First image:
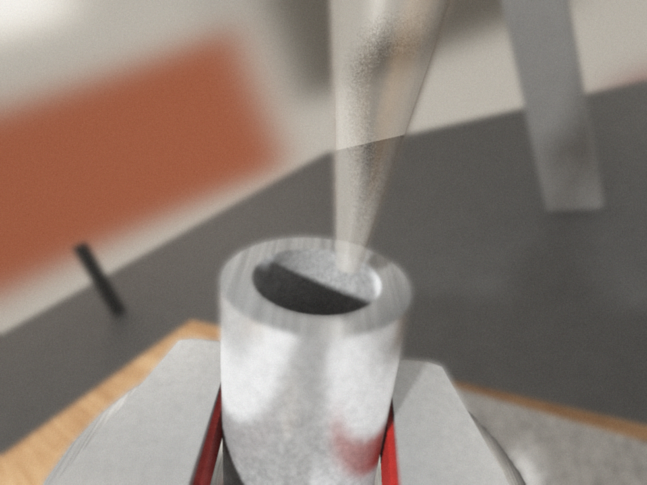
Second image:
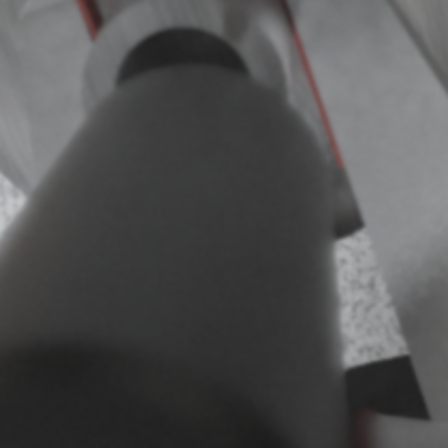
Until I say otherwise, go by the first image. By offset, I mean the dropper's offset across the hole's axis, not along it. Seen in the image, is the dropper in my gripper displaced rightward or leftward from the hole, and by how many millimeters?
Rightward, 2.5 mm
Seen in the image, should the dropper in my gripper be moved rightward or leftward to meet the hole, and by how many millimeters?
Leftward, 2.5 mm
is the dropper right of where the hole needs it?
yes
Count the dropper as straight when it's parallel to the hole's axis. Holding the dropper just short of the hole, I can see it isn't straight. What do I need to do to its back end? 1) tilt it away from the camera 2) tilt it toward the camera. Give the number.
2
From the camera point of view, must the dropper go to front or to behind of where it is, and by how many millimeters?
To behind, 1.6 mm
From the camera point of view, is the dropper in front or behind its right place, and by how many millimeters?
In front, 1.6 mm
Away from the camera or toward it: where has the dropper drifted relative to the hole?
Toward it
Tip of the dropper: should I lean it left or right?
Right.
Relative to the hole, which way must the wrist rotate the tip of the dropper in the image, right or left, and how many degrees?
Right, 2 degrees
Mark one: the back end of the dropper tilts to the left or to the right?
right
